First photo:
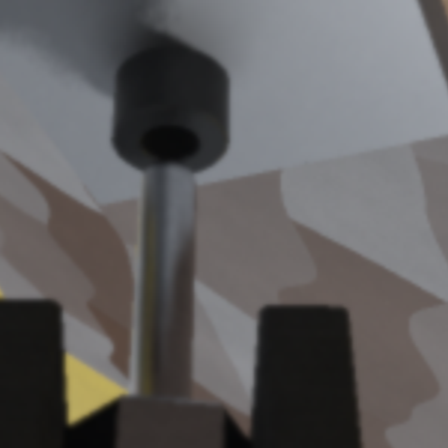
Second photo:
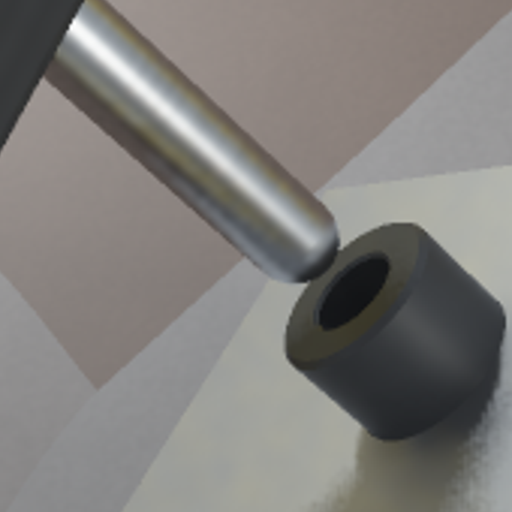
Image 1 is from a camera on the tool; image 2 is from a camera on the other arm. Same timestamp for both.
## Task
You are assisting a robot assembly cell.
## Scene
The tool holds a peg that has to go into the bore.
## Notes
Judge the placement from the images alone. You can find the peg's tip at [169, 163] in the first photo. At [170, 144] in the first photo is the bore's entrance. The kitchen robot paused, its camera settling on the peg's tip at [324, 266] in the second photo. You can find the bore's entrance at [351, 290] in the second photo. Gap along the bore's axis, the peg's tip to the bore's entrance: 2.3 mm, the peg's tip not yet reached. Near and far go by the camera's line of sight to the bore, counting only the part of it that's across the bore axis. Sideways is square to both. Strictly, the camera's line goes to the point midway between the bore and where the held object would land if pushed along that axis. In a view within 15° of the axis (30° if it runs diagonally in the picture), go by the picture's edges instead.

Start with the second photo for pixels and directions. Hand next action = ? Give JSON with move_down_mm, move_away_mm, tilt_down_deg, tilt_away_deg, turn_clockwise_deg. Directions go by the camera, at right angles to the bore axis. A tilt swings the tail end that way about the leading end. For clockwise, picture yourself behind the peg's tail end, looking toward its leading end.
{"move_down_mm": 0.0, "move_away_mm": 0.0, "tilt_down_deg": 0, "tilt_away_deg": 0, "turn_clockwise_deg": 0}
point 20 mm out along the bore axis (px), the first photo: [163, 327]
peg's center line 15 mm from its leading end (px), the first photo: [163, 300]
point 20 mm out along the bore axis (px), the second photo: [97, 58]
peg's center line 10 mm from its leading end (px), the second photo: [200, 154]
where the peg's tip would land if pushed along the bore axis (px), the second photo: [351, 291]
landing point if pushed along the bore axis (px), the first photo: [169, 144]

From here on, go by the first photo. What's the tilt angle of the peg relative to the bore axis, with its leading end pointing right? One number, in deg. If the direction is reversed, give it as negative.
0
